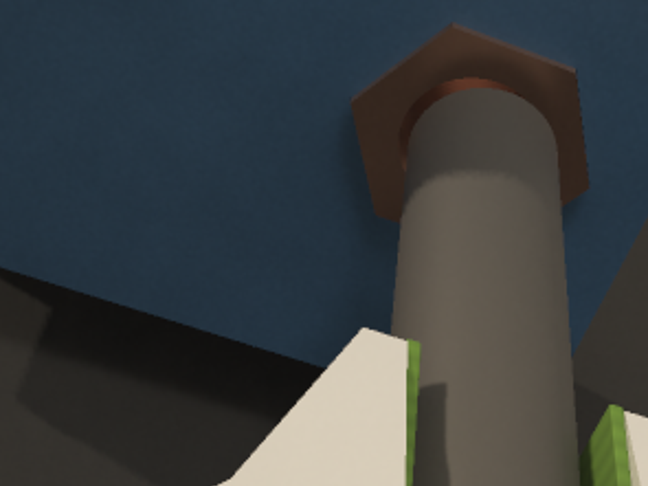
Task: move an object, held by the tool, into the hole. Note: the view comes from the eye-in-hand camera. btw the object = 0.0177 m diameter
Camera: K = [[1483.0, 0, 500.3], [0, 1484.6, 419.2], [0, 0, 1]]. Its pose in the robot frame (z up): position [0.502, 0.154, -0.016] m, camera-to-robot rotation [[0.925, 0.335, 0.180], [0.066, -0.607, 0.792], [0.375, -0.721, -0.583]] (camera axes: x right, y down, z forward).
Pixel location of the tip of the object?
(482, 156)

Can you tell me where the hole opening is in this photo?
(472, 146)

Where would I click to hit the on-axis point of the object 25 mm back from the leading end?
(481, 274)

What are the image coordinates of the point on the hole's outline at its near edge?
(473, 78)

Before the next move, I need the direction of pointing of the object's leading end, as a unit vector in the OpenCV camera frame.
[0.00, -0.63, 0.78]

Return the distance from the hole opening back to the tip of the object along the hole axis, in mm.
4.4

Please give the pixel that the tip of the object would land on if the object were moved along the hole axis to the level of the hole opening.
(482, 138)

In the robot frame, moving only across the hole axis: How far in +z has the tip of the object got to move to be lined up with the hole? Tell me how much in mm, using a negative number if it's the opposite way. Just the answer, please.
-1.5

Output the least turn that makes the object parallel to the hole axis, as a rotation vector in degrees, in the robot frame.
[0, 0, 0]

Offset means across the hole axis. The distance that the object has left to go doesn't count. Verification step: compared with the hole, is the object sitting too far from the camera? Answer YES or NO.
NO

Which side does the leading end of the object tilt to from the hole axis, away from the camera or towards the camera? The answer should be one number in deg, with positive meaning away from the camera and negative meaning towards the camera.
0.0

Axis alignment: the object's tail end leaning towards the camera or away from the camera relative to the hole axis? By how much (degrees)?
0.0°

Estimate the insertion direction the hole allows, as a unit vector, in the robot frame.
[-0.08, 1.00, 0.00]

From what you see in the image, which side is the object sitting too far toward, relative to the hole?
The right

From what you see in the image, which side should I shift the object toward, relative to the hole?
The left
